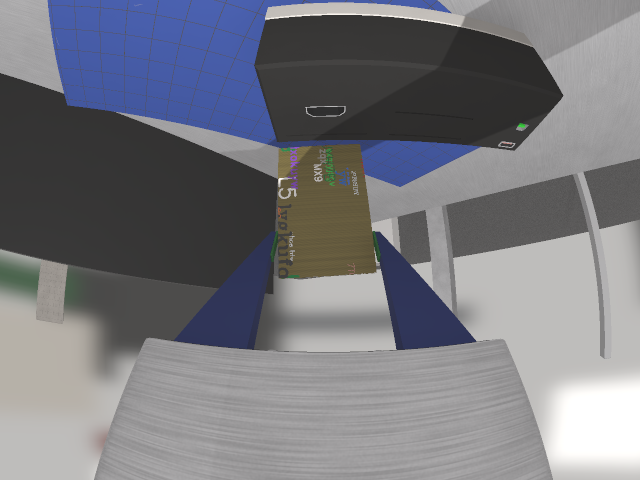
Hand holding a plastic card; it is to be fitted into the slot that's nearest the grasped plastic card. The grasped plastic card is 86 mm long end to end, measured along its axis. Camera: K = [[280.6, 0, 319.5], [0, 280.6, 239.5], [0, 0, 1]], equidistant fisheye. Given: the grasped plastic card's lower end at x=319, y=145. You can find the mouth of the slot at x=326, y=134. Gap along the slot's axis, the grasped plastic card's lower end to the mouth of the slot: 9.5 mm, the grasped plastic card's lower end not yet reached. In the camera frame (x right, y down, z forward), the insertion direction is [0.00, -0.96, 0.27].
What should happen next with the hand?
Swing the plastic card's rear end 3 degrees left, pivoting on its tip. Move the plastic card 5.0 mm right. Then push it straight in.
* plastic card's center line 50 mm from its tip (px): x=324, y=215
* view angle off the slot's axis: 53 degrees
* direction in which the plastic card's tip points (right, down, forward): [-0.06, -0.95, 0.30]
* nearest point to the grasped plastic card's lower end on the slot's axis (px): x=326, y=145
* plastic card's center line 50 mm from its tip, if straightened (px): x=319, y=216
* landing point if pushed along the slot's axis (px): x=319, y=134
